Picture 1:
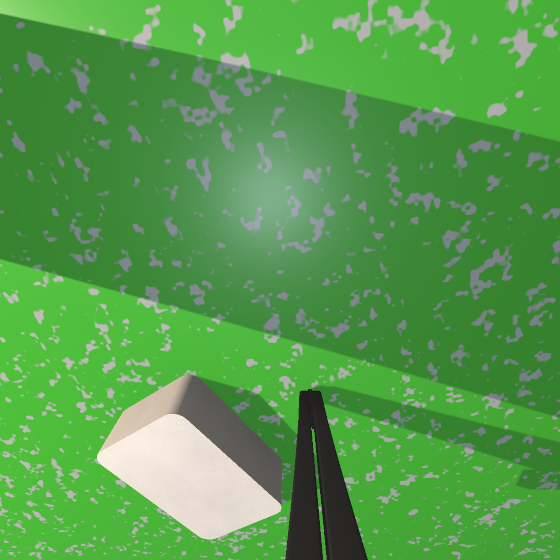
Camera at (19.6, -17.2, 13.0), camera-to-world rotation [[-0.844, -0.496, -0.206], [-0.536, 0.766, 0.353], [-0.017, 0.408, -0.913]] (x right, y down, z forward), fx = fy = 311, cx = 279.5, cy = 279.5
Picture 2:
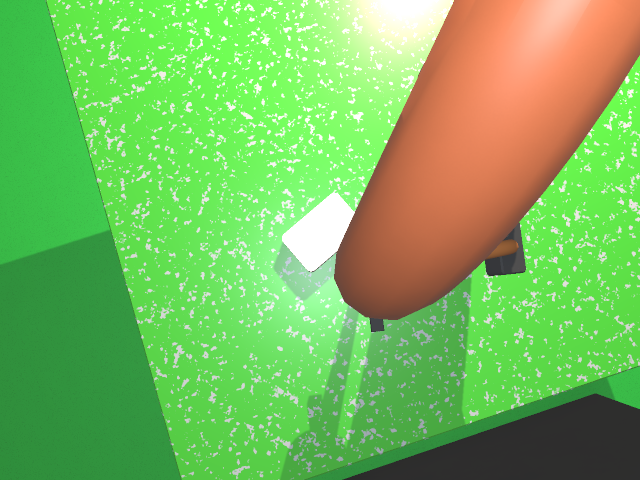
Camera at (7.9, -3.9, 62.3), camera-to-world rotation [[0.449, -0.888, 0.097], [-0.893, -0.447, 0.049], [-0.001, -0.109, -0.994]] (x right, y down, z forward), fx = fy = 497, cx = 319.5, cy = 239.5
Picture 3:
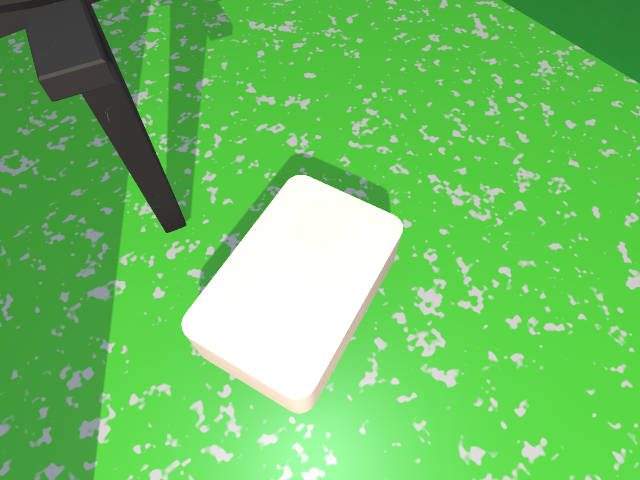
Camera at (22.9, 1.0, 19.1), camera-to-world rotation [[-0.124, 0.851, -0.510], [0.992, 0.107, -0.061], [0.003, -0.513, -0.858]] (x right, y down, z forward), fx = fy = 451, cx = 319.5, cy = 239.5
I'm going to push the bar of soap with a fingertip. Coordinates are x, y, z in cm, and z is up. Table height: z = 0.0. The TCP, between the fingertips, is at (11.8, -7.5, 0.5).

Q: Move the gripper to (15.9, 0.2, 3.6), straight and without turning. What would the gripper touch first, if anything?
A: The bar of soap

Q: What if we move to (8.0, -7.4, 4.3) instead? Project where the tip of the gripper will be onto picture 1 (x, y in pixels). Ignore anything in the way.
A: (383, 498)

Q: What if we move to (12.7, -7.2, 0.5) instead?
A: (292, 393)
